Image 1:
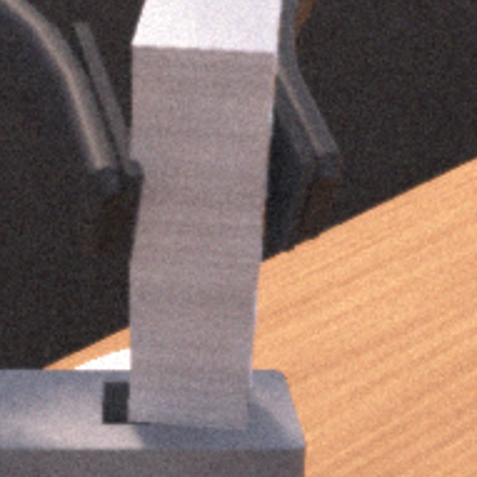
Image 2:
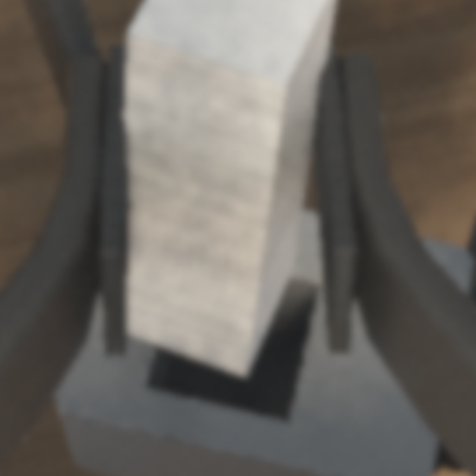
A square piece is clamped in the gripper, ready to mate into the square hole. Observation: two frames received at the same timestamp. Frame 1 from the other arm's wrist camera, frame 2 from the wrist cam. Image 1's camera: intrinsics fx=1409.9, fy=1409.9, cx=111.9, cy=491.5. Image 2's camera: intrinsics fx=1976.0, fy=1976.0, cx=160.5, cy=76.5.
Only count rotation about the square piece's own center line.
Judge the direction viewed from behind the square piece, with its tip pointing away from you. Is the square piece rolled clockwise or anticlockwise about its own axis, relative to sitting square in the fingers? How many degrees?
22 degrees clockwise
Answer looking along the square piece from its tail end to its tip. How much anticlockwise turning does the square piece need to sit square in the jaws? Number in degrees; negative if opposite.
22
